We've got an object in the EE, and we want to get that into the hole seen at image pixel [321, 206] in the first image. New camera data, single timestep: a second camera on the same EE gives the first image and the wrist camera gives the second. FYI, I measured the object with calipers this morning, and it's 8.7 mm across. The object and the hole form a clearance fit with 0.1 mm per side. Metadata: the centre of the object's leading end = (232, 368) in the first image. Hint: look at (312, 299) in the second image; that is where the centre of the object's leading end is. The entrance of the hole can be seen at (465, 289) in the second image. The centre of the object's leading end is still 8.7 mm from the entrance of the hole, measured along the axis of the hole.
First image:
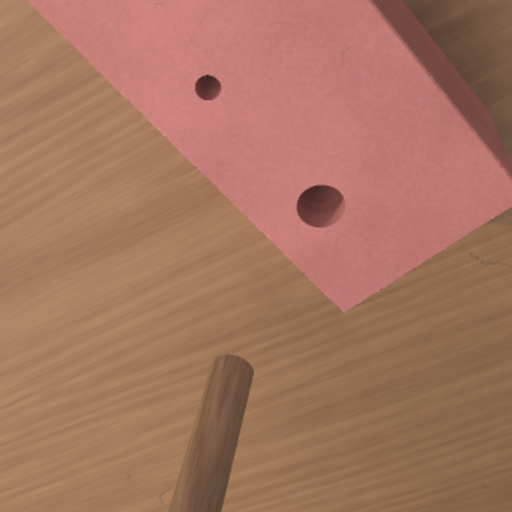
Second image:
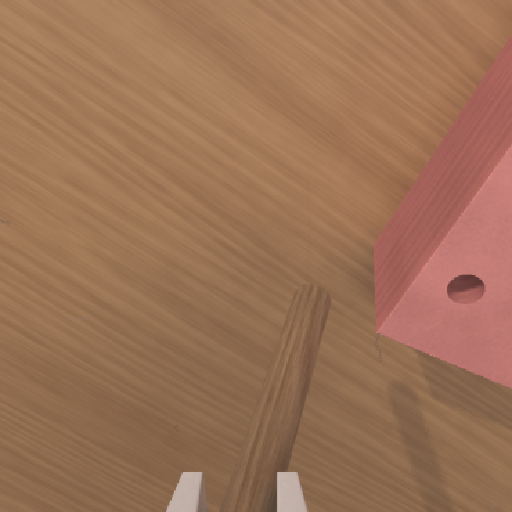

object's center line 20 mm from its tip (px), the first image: (212, 446)
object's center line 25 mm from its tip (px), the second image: (291, 368)
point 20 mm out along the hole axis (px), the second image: (477, 347)
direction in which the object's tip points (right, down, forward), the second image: [0.20, -0.43, 0.88]
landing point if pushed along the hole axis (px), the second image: (314, 275)
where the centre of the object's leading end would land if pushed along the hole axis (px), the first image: (235, 340)
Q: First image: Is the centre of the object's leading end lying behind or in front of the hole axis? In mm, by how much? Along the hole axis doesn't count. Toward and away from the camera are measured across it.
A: 32.4 mm behind
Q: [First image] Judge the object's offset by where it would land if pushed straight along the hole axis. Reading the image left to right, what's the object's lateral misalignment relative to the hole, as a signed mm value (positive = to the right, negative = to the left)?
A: -15.8 mm
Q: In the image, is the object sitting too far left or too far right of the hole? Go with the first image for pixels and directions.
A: Left
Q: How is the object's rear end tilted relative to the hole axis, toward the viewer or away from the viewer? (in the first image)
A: away
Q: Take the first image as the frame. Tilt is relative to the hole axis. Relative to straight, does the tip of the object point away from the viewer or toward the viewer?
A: toward
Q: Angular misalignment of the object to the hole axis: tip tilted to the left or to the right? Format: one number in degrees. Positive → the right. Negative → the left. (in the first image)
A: +7
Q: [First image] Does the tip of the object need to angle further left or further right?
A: Further left
